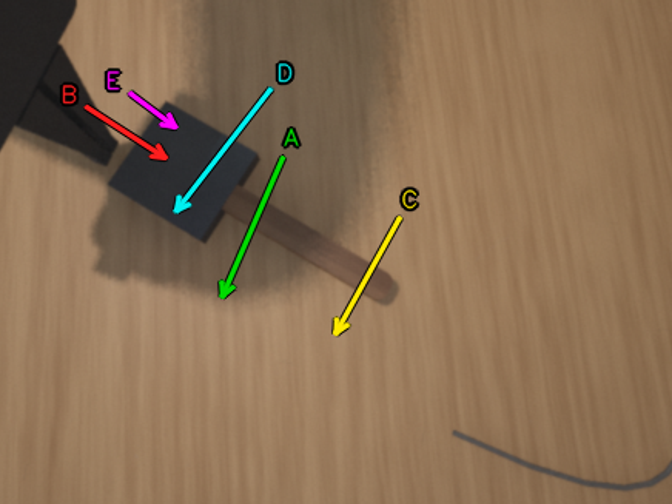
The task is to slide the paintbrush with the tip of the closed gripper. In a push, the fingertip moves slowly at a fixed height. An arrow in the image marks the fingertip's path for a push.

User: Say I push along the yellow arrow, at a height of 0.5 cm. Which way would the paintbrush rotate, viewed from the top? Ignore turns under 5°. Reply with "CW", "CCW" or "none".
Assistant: CW
